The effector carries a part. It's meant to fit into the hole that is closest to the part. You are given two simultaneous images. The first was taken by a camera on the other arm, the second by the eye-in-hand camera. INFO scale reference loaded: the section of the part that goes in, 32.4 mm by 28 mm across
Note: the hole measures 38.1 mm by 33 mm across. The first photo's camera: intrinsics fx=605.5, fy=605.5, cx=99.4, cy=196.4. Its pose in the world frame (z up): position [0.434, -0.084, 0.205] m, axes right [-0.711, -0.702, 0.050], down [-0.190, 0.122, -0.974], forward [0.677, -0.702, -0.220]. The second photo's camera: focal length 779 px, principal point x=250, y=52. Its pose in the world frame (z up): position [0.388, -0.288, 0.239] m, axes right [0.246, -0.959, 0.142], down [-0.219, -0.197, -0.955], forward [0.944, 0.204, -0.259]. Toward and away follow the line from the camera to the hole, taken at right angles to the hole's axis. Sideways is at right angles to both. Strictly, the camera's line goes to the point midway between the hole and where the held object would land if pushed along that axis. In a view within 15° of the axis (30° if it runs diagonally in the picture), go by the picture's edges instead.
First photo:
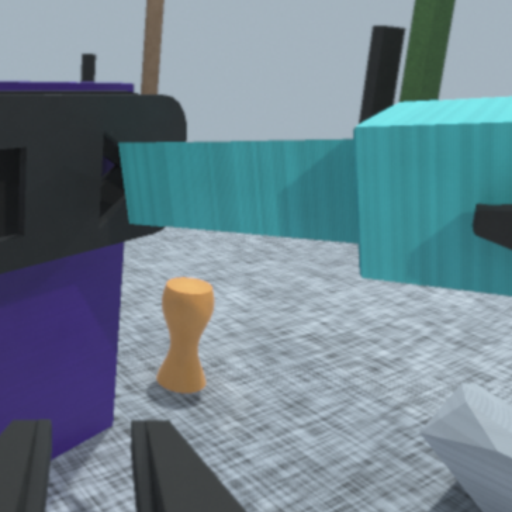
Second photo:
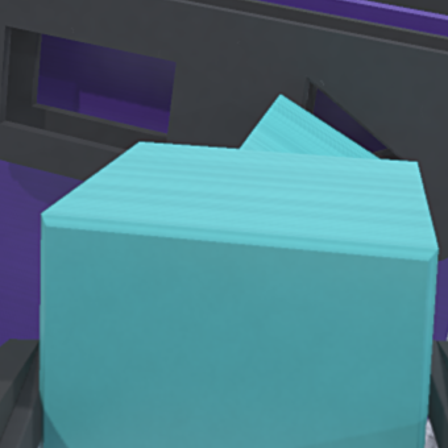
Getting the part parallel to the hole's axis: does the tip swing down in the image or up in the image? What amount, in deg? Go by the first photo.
9 degrees up
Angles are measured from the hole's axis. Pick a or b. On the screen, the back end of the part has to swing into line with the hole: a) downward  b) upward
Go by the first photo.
a
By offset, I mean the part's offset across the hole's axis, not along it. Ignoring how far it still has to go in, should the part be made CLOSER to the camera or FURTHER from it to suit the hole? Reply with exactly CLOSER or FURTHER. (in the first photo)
FURTHER
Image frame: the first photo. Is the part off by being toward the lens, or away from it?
Toward the lens, 6 mm.
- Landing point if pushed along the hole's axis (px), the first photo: x=113, y=172
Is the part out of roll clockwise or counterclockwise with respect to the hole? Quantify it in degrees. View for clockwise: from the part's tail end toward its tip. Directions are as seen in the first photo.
8 degrees counterclockwise
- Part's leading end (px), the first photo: x=138, y=178
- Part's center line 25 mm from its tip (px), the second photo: x=304, y=178
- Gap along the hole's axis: 14 mm
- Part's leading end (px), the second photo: x=311, y=154
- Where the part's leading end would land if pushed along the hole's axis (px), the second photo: x=319, y=138
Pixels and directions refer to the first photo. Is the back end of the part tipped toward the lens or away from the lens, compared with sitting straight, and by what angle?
Away from the lens, 2°
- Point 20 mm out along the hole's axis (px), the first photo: x=157, y=186
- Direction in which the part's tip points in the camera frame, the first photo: [-0.76, -0.04, 0.65]
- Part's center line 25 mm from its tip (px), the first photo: x=191, y=179
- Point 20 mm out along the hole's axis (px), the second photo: x=324, y=176
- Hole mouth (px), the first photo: x=121, y=178
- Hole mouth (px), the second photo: x=334, y=151
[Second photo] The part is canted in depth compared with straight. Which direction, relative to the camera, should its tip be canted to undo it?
Toward the camera
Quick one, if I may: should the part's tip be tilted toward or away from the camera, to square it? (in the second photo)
Toward
